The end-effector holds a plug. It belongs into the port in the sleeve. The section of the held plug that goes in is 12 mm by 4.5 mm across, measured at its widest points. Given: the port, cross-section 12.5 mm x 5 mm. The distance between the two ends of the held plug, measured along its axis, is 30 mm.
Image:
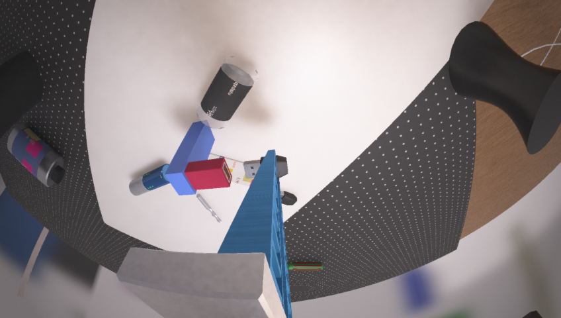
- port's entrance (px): (226, 172)
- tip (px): (245, 170)
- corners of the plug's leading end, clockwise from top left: (244, 161), (247, 175), (246, 178), (243, 164)
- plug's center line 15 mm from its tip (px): (266, 167)
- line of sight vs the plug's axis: 77°
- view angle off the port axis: 70°
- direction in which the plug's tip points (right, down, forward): [-0.99, 0.11, 0.06]
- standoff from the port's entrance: 9.5 mm
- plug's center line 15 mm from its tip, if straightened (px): (266, 167)
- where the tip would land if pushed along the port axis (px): (232, 171)
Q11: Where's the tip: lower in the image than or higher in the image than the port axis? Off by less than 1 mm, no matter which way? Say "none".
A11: none
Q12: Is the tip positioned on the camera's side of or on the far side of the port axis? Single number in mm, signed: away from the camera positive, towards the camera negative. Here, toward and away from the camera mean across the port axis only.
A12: 12.1
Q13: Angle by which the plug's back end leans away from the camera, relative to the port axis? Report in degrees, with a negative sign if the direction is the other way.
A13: 2
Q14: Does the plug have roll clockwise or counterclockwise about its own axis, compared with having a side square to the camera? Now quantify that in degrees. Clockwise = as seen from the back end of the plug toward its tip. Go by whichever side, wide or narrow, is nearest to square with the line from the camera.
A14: Unclear from this view: probably between 27° counterclockwise and 55° counterclockwise. A closer look or another angle would help.
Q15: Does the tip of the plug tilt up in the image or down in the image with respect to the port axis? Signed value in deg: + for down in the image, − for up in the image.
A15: 0
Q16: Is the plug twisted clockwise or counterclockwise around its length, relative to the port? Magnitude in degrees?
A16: Hard to tell from this view: probably between 19° clockwise and 8° counterclockwise. I'd look again from closer, or from another side.
